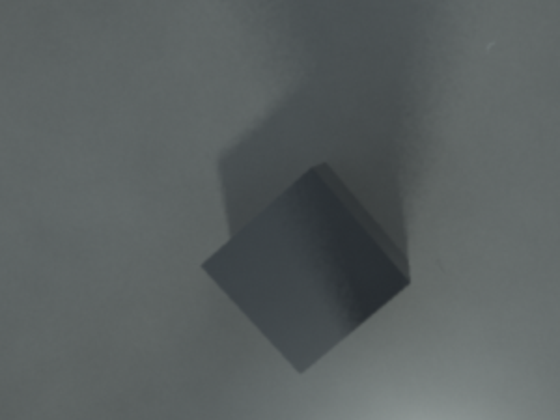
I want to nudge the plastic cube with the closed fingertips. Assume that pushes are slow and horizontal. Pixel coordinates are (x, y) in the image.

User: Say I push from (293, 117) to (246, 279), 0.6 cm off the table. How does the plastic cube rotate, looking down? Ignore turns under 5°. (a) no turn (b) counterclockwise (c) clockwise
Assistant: b
